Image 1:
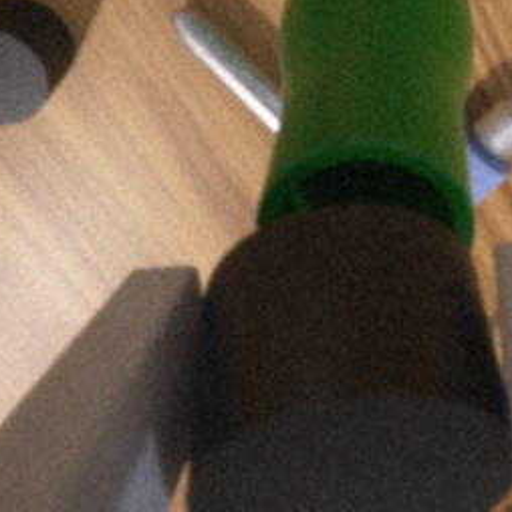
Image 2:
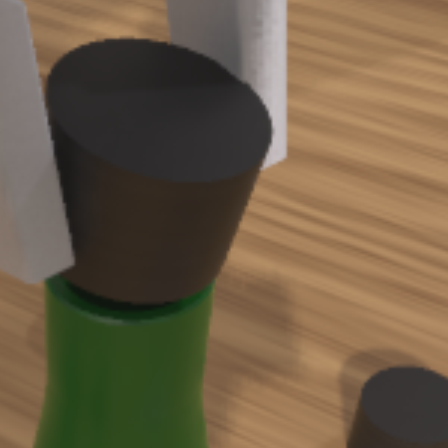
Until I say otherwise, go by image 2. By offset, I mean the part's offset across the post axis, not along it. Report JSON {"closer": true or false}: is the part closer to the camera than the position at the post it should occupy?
{"closer": true}
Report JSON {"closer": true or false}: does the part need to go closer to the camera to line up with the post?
{"closer": false}
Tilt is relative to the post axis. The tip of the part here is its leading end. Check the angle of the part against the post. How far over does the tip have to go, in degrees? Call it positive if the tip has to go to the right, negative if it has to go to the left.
+11°
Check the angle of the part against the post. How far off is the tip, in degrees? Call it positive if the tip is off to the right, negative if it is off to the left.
-11°
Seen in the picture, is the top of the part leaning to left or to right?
right
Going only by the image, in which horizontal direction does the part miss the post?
Leftward
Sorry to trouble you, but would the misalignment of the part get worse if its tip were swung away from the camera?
Yes
